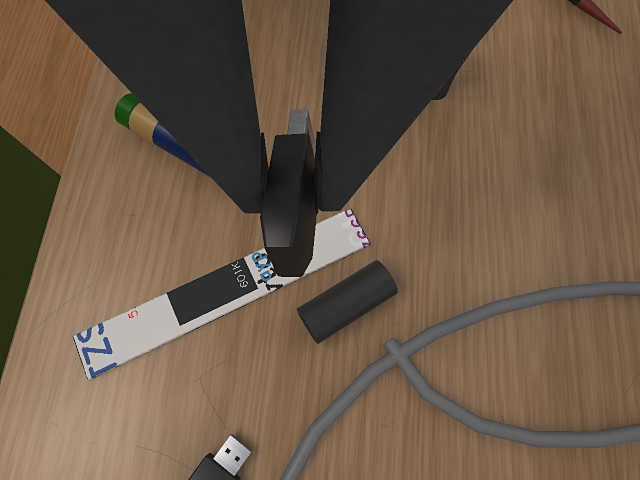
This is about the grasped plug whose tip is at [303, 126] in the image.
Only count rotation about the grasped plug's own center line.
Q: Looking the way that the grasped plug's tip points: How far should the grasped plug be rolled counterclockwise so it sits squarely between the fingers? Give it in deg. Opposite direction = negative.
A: -10

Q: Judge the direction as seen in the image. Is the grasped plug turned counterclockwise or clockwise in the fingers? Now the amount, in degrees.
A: 10° counterclockwise

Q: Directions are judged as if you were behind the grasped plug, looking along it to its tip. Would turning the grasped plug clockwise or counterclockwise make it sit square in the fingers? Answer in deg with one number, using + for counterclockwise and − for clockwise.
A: -10

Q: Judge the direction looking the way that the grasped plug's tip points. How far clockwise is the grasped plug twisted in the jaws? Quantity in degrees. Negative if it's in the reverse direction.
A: -10
